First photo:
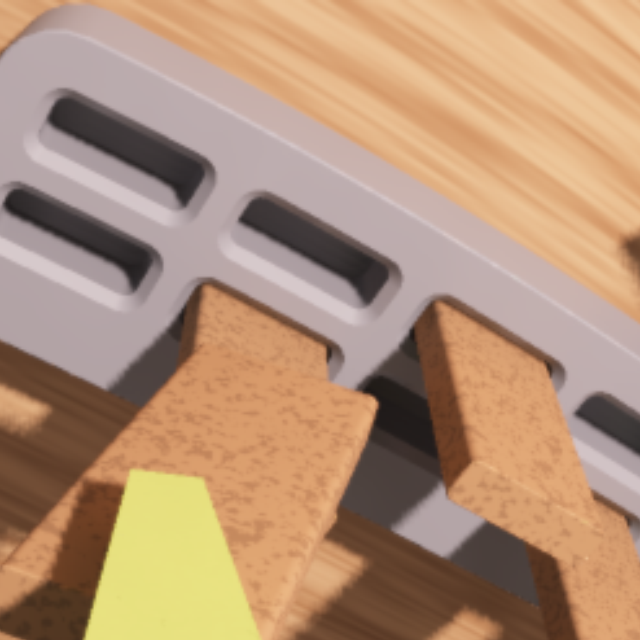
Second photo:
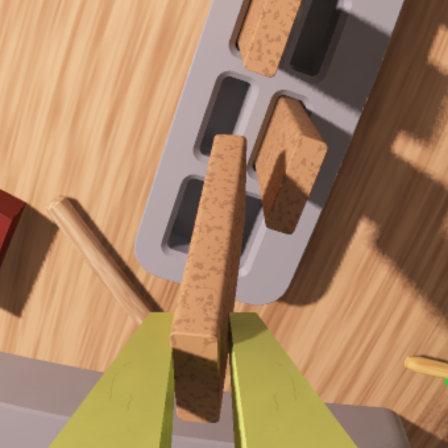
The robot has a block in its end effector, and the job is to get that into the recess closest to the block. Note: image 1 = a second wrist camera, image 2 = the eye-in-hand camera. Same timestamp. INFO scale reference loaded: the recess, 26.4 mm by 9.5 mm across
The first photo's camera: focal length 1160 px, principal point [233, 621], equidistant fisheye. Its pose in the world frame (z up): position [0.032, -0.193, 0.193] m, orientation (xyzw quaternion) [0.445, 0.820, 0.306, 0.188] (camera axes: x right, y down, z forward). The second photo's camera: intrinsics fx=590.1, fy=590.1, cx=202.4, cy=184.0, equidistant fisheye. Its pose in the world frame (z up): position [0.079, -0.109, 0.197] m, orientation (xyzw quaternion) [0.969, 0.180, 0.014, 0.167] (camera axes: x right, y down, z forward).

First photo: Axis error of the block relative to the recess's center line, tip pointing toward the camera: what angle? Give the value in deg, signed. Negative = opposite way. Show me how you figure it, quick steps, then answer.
Tip at [282, 393]
20 mm back along its center line: [241, 456]
If it were straight, that would be at [282, 482]
The difference has a component of 22.9 px toward the camera
At about 7.14 px/mm, that's 22.9 / 7.14 = 3.2 mm
Its tail end leans asin(3.2 / 20) = 9° that way, so its tip points away from the camera
=> -9
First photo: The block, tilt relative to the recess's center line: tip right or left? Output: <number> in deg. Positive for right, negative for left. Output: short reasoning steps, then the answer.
Tip at [282, 393]
20 mm back along its center line: [241, 456]
If it were straight, that would be at [282, 482]
The difference has a component of 40.3 px left
At about 8.68 px/mm, that's 40.3 / 8.68 = 4.6 mm
Its tail end leans asin(4.6 / 20) = 13° that way, so its tip points right
=> 13
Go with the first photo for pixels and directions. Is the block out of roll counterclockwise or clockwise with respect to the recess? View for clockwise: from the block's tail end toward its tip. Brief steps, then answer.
Across its tip, its midline runs from [194, 365] to [372, 423]
Matched to the recess, that would run from [204, 340] to [359, 447]
So it's rolled about 18° counterclockwise
=> counterclockwise
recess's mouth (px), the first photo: [311, 259]
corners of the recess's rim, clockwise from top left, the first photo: [254, 196], [395, 275], [364, 319], [224, 243]
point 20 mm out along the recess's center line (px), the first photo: [314, 314]
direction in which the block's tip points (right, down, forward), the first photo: [0.27, -0.53, 0.80]
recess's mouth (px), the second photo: [225, 120]
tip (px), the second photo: [230, 178]
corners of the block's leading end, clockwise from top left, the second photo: [214, 133], [247, 135], [245, 220], [215, 218]
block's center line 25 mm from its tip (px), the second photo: [219, 246]
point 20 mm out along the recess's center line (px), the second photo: [225, 137]
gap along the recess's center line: 42.6 mm
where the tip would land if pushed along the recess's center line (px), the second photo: [228, 134]
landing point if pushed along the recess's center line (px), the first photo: [282, 259]
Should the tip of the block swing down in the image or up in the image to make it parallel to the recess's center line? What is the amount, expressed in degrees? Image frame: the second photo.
15 degrees down
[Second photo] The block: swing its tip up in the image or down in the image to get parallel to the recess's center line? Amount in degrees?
15 degrees down
